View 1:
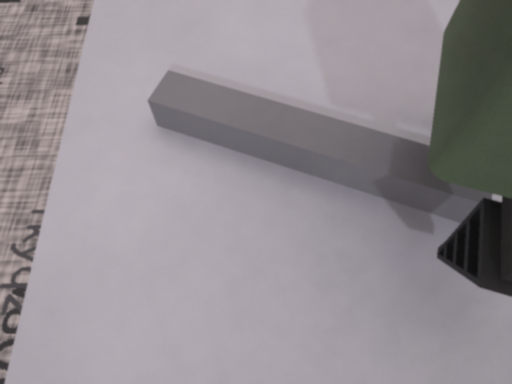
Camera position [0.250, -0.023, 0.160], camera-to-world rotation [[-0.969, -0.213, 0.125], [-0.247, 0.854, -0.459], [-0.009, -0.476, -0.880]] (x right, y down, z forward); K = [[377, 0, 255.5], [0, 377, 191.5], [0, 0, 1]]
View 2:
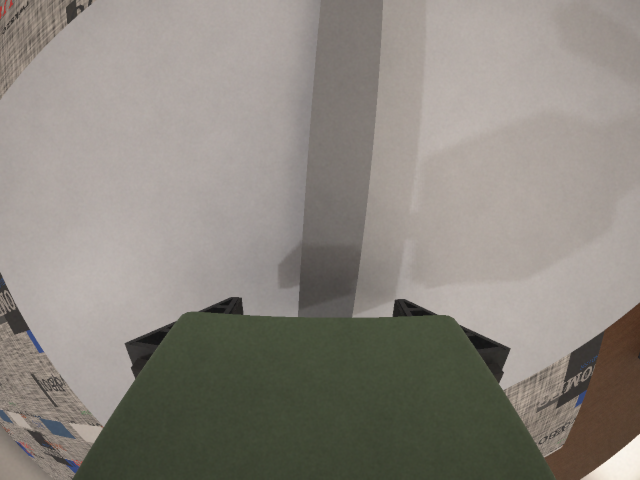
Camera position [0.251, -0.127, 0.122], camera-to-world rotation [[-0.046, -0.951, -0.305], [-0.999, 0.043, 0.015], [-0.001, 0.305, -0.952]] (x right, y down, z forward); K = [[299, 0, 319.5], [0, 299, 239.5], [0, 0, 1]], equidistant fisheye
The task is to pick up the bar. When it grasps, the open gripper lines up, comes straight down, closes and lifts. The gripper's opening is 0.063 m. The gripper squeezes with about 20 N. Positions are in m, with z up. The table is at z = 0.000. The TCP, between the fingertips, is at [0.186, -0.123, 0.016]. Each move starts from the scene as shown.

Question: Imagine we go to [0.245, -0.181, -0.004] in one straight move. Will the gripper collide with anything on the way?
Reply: Yes.

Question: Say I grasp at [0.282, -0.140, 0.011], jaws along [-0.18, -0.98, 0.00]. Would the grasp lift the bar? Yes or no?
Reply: Yes

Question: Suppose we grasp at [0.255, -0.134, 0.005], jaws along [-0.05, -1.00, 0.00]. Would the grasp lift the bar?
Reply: Yes

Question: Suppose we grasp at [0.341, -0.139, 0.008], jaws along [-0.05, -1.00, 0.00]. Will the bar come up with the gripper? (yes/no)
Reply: no

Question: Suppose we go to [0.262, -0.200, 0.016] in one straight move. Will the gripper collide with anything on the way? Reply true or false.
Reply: true

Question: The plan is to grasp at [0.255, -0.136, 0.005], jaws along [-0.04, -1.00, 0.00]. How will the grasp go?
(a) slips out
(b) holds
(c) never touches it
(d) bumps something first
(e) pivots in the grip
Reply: b

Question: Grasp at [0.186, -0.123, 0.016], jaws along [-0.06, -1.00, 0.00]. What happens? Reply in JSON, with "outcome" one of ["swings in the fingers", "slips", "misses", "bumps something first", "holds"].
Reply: {"outcome": "holds"}

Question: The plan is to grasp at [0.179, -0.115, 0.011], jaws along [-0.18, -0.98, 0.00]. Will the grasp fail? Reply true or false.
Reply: false
